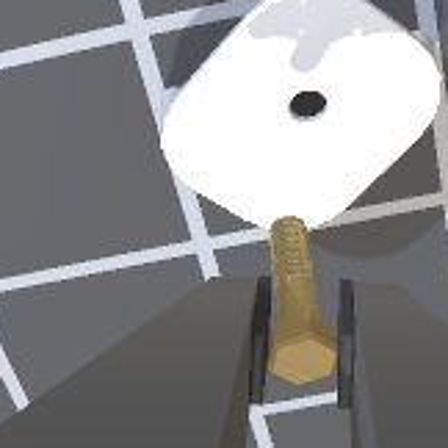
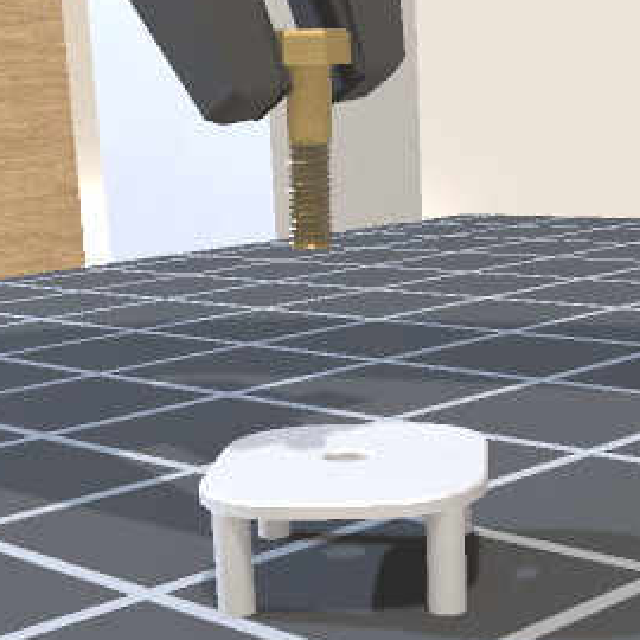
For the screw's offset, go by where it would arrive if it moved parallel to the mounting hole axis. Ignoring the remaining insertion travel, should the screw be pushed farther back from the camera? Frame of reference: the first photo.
No.
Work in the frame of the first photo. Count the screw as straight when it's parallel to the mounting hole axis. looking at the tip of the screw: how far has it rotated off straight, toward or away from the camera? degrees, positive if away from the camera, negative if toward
-3.5°
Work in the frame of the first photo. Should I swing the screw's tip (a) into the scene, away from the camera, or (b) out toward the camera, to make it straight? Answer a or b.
a
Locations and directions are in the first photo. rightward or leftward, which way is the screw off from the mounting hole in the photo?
leftward
